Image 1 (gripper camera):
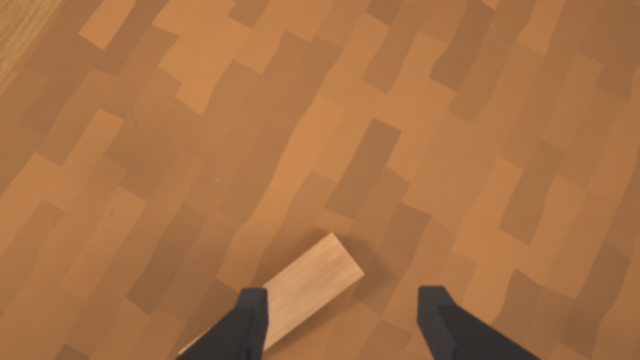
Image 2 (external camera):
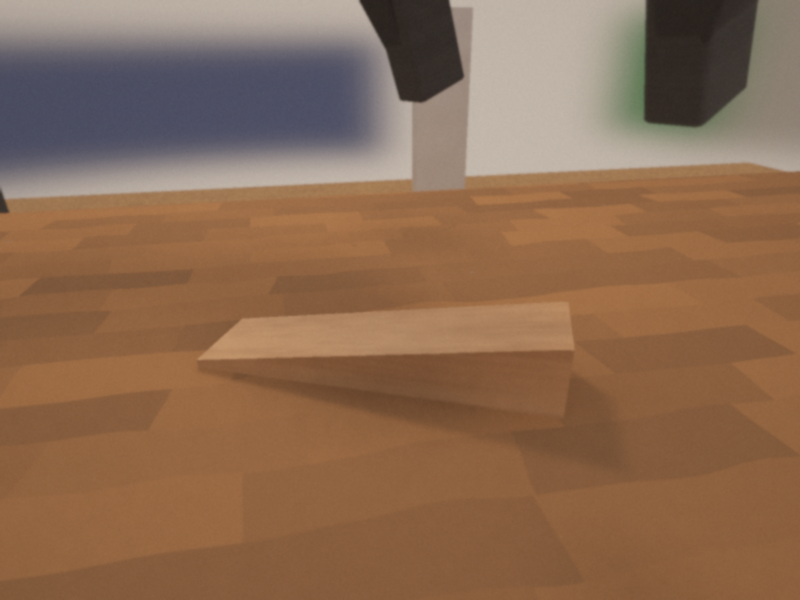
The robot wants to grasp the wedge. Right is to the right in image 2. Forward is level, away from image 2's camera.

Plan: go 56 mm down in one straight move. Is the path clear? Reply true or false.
true
